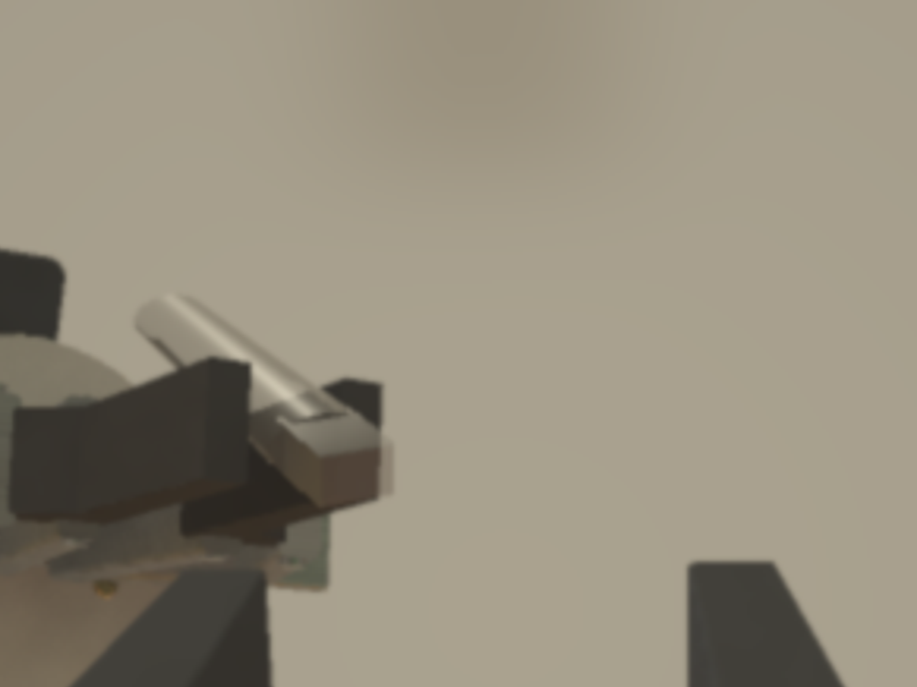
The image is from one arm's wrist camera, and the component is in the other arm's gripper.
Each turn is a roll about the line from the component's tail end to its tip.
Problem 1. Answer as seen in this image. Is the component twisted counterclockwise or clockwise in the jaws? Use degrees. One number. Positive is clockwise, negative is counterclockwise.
-16

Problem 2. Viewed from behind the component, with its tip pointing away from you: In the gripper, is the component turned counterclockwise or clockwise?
Clockwise

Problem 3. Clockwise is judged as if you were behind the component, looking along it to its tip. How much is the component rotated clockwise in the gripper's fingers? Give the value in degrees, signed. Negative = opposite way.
16

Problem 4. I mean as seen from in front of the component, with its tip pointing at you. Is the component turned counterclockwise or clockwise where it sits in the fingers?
Counterclockwise
